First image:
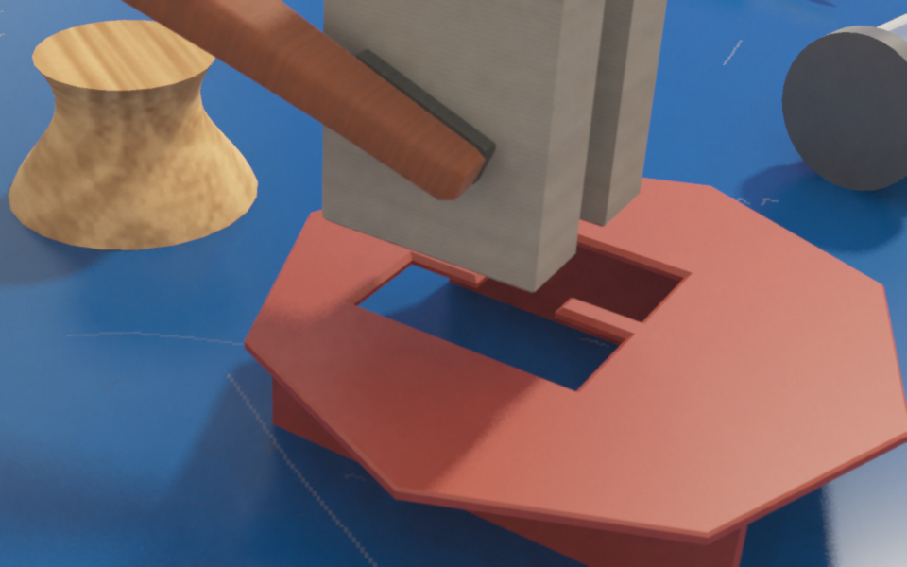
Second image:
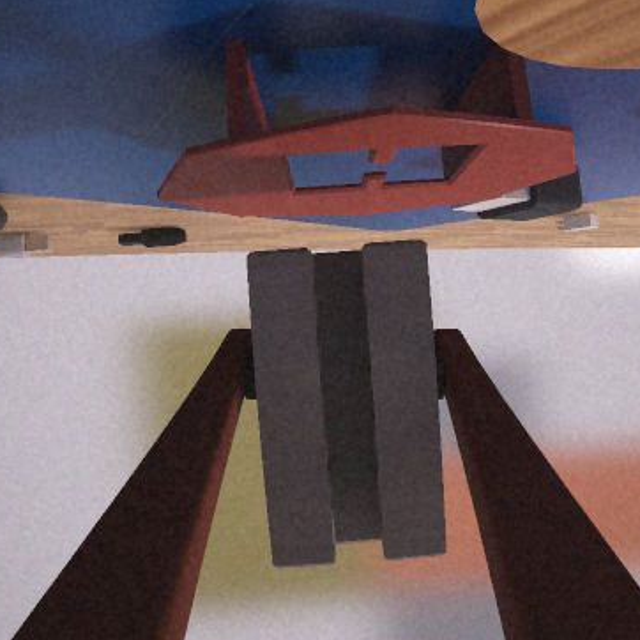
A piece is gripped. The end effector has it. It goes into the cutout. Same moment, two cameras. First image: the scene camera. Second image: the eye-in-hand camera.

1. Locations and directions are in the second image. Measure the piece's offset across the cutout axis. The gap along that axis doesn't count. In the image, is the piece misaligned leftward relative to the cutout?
Yes
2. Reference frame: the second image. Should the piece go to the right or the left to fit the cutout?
It should go to the right.
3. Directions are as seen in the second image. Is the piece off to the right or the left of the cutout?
It's off to the left.
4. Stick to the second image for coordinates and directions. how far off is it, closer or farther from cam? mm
closer, 2.7 mm
